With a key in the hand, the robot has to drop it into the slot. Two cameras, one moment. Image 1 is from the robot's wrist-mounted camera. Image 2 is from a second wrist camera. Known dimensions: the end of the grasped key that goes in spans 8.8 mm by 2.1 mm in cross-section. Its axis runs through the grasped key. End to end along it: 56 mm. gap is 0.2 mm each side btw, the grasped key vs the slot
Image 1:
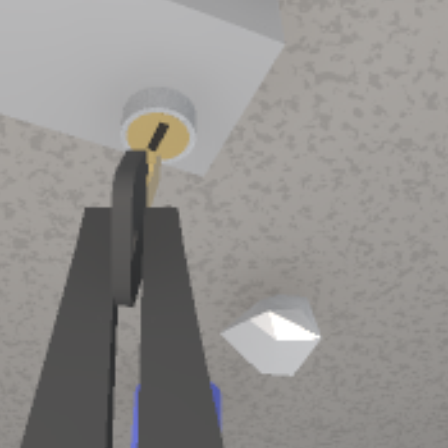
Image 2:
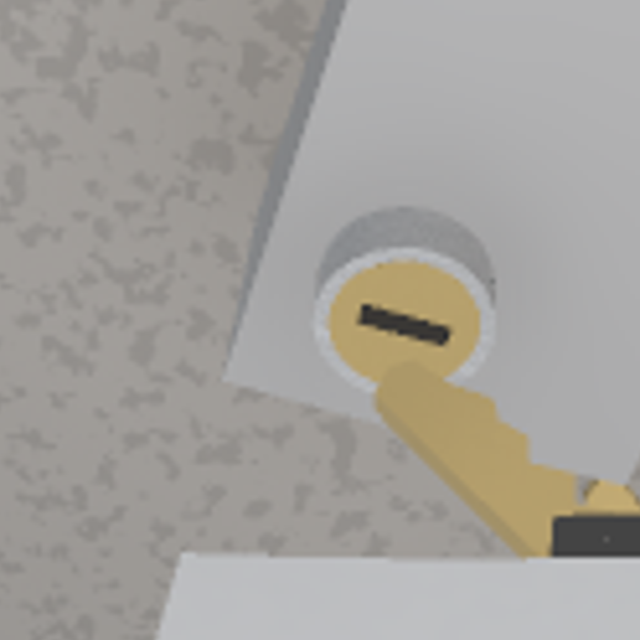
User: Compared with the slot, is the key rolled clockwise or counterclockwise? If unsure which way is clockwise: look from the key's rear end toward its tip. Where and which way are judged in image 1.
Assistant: Counterclockwise
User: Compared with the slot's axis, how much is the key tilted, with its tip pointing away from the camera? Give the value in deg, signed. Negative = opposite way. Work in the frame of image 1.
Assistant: 29
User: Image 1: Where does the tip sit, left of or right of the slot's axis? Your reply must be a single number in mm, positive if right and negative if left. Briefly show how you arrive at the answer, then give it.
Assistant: Tip at (156, 160), slot at (157, 137)
Gap along the axis ≈ 8.1 mm
Pushed straight in, it lands at (157, 137)
Its miss has a component of 0.0 px left
Scale that way ≈ 4.28 px/mm
Offset = 0.0 / 4.28 = 0.0 mm
So: 0.0
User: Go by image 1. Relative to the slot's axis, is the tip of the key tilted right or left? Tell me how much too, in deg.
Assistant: Right, 4°
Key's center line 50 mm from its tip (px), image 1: (126, 236)
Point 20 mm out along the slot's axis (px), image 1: (153, 198)
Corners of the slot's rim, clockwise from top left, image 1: (160, 121), (169, 125), (155, 151), (146, 148)
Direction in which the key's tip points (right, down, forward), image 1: [0.07, -0.33, 0.94]
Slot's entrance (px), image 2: (404, 325)
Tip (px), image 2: (402, 372)
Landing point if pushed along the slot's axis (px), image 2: (404, 325)
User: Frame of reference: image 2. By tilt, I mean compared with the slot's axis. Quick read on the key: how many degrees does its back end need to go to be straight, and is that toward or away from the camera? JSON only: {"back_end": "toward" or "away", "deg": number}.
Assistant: {"back_end": "away", "deg": 6}
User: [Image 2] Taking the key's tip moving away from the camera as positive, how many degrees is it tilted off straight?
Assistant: 6°
